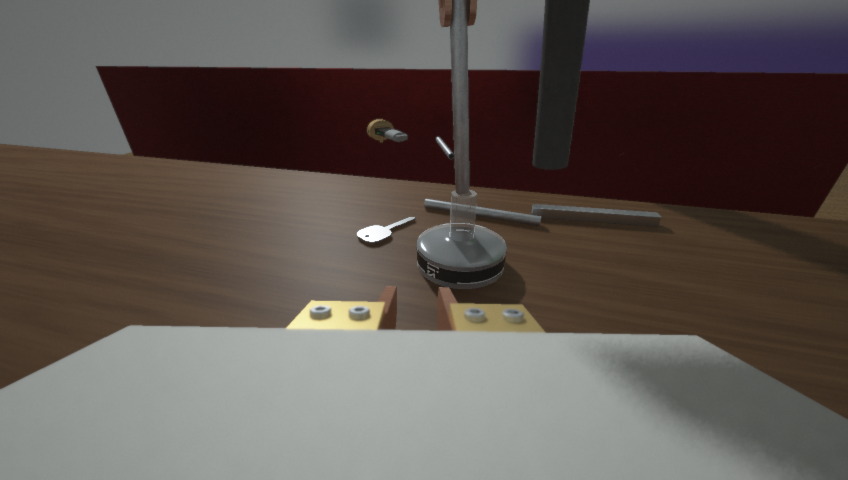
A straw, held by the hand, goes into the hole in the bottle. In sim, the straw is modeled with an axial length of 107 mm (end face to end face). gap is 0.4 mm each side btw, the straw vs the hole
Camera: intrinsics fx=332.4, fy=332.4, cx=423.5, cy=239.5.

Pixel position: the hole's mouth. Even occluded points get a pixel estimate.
(464, 193)

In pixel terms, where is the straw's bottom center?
(462, 191)

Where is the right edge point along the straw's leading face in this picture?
(469, 191)

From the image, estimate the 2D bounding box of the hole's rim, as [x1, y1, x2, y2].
[456, 190, 471, 196]

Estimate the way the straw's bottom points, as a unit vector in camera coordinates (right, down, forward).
[0.08, 0.86, 0.50]

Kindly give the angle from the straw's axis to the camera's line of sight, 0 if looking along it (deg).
68 degrees

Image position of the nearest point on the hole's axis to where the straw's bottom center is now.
(464, 189)

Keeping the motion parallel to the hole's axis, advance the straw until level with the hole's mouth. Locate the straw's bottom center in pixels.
(462, 195)

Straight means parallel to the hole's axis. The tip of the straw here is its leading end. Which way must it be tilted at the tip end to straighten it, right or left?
left

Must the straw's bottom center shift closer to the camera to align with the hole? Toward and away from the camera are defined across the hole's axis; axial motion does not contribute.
no

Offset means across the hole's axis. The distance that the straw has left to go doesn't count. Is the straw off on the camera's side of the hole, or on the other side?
the camera's side
